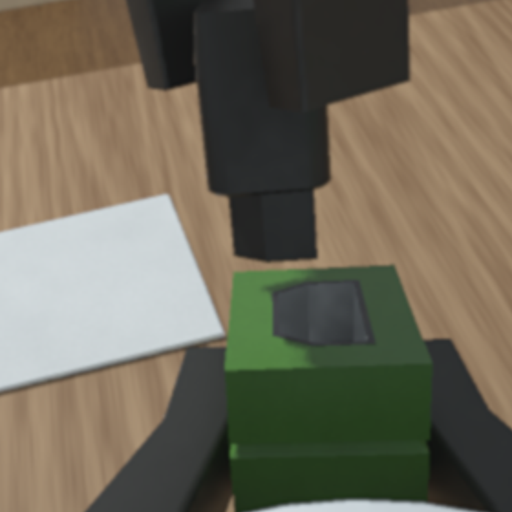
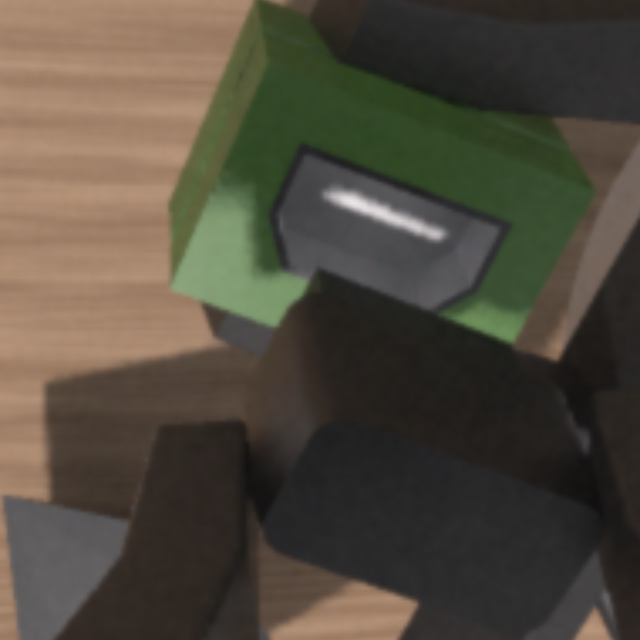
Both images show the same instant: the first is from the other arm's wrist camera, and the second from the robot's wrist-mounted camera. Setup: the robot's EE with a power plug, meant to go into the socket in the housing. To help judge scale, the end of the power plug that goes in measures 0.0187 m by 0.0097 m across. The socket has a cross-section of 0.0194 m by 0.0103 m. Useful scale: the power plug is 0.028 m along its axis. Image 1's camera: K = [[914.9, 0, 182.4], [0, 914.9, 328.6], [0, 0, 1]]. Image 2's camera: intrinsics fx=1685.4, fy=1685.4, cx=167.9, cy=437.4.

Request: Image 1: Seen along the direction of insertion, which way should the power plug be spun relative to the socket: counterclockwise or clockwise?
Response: It should be spun counterclockwise.

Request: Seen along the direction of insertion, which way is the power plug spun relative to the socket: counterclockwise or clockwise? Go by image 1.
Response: It's spun clockwise.

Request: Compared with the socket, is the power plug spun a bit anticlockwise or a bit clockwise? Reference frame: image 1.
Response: clockwise

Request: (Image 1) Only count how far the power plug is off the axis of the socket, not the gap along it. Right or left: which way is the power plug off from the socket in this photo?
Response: It's off to the left.

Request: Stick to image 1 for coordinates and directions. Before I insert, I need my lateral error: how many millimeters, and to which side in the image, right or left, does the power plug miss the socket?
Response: 5.1 mm, left

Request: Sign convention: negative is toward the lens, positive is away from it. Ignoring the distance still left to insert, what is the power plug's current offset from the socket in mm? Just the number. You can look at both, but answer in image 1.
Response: -2.1

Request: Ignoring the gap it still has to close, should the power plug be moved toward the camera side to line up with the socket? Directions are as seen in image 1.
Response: No

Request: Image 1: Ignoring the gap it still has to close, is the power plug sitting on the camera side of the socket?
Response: Yes

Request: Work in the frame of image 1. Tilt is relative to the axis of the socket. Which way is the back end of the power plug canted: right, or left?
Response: It's canted left.
